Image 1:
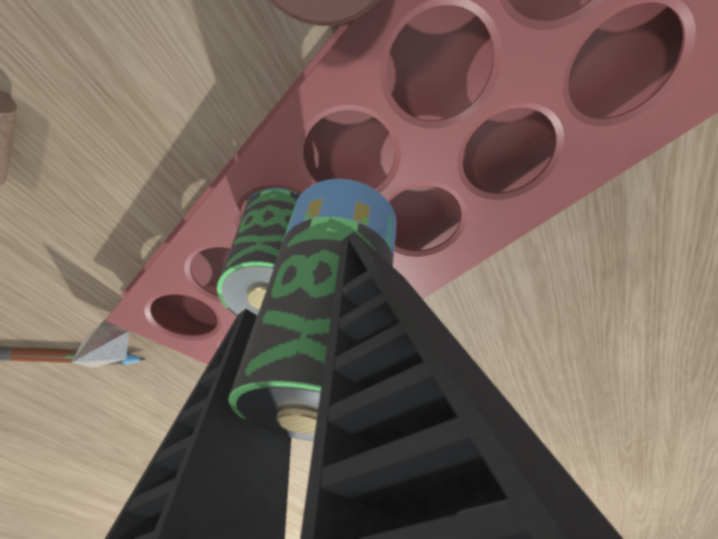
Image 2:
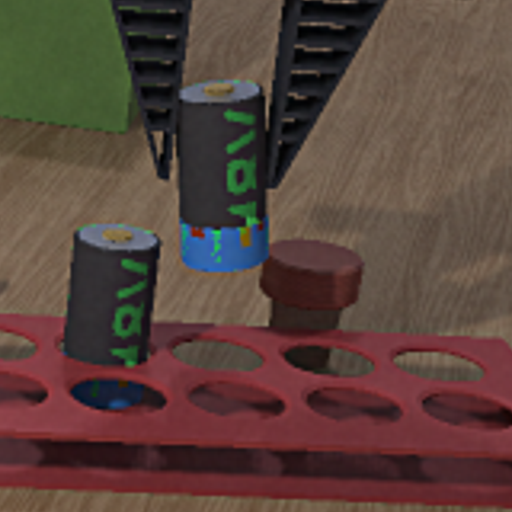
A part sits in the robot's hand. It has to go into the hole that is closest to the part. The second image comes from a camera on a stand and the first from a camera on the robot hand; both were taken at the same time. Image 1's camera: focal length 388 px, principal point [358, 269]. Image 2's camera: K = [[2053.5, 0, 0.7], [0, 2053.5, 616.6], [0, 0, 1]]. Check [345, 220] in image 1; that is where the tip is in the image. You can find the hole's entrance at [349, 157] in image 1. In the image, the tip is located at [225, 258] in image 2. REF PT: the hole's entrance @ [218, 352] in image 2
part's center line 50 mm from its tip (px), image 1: [304, 417]
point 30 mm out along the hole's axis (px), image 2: [231, 258]
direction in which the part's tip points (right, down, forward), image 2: [0.09, 0.87, 0.48]
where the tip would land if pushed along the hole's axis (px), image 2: [212, 352]
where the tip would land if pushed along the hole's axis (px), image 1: [346, 163]
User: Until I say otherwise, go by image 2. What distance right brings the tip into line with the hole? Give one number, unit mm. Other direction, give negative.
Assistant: 1.8
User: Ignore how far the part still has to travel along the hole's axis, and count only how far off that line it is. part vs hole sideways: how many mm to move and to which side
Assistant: 1.8 mm, right
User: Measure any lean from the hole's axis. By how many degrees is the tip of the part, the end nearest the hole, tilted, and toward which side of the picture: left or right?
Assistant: 10° to the right
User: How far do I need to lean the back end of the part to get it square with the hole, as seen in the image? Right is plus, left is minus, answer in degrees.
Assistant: 10°
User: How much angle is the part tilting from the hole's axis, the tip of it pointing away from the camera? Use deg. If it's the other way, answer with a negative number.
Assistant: 1
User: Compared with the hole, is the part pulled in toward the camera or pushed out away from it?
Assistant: Pulled in
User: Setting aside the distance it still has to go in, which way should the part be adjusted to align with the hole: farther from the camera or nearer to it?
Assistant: Farther
